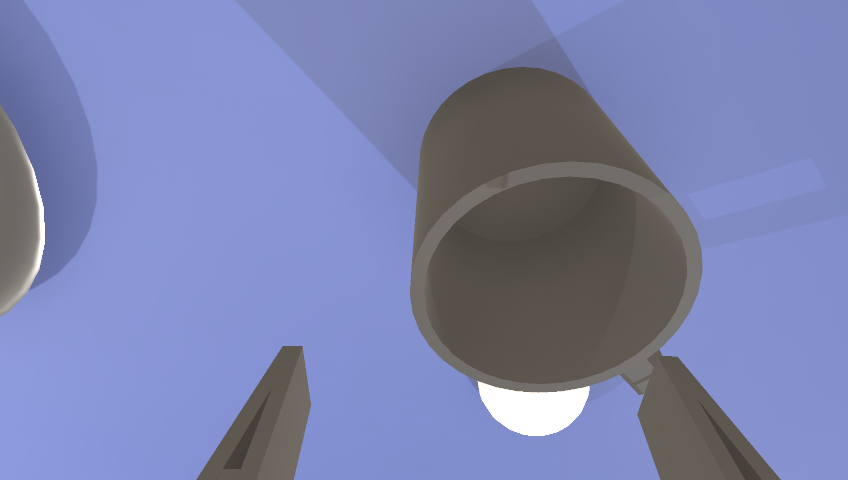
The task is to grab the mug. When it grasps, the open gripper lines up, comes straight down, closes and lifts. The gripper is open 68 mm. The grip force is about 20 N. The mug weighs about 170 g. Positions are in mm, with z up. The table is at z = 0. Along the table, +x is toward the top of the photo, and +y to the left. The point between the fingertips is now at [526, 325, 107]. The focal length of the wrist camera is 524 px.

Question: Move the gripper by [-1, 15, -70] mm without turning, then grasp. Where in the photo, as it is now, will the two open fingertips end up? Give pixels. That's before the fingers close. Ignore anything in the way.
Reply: [307, 212] and [523, 217]

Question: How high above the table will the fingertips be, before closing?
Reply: 37 mm

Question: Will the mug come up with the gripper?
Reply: Yes

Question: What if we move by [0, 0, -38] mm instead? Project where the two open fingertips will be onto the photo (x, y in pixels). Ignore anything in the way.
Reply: [337, 268] and [598, 274]

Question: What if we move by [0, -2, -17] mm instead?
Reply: [332, 322] and [632, 330]
